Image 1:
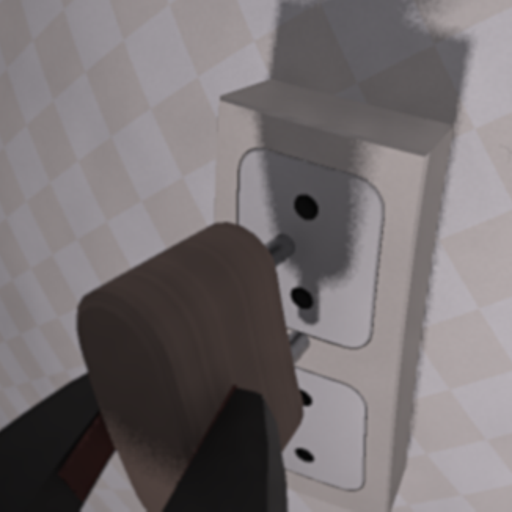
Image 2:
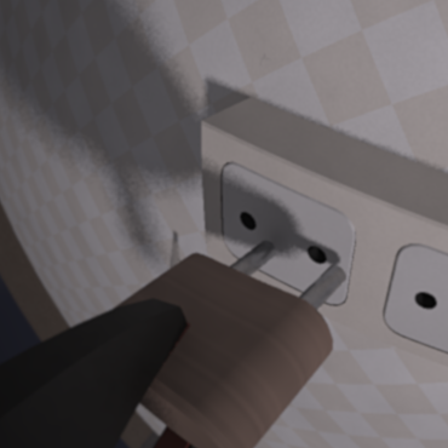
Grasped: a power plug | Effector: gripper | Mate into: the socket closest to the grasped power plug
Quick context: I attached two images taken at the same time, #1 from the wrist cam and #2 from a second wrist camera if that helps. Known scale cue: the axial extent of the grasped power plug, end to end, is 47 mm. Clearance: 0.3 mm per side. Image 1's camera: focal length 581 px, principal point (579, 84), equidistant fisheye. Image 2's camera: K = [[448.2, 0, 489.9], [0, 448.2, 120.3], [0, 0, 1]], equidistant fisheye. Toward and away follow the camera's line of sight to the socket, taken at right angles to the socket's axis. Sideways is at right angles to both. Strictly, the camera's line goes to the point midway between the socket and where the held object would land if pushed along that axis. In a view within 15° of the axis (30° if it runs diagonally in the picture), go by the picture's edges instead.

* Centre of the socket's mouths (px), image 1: (303, 254)
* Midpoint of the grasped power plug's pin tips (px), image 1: (292, 293)
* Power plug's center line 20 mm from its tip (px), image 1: (240, 343)
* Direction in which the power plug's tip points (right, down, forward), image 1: [-0.03, -0.07, 1.00]
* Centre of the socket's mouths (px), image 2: (281, 237)
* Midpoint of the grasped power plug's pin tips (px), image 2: (302, 259)
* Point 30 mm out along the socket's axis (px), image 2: (199, 320)
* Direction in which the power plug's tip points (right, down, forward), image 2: [0.26, -0.27, 0.93]
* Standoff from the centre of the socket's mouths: 2 mm
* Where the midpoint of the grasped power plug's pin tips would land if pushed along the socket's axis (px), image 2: (308, 253)
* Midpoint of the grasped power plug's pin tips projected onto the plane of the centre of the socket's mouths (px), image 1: (298, 287)
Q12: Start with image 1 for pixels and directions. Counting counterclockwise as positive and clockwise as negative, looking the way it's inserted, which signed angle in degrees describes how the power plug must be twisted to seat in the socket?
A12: -13.0°
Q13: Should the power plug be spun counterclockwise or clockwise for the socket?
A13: Clockwise
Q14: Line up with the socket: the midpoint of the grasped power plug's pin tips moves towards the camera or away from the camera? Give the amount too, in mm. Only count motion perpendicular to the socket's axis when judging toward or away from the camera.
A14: Towards, 6 mm
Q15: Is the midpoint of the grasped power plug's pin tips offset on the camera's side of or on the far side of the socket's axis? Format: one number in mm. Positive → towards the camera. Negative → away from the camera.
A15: -6
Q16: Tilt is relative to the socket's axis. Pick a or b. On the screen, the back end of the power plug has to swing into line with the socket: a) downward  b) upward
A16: a
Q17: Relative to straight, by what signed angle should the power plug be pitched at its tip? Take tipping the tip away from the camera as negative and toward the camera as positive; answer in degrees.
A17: +5.0°
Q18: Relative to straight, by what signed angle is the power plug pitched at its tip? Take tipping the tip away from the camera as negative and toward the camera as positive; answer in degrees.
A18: -5.0°
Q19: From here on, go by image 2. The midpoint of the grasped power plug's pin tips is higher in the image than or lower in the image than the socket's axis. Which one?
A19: Lower
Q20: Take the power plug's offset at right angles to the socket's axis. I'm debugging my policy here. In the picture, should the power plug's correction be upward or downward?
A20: Upward
